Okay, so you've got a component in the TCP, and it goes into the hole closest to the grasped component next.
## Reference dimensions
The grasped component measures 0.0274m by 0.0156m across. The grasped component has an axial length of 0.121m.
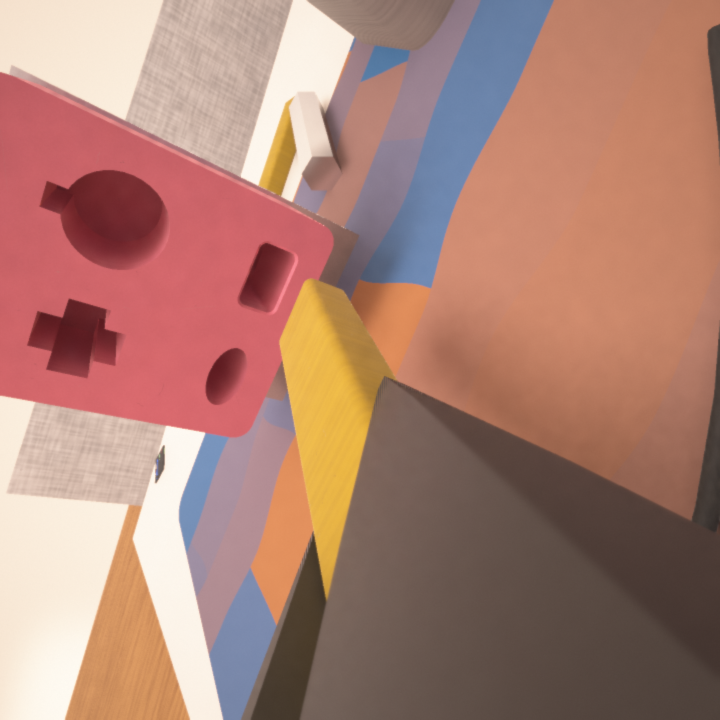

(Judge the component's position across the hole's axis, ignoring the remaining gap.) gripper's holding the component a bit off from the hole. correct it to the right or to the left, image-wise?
to the left

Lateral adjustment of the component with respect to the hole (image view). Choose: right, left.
Left

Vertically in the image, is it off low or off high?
Low

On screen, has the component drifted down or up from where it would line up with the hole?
Down

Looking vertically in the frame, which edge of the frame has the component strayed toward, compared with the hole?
The bottom edge

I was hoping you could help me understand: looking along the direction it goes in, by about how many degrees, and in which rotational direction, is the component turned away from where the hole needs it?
3° counterclockwise

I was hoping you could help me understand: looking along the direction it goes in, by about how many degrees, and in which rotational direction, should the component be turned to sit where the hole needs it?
3° clockwise

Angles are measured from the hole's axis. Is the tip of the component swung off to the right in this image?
Yes.

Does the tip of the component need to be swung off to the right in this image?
No.

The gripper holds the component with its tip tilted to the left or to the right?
The tip is tilted to the right.
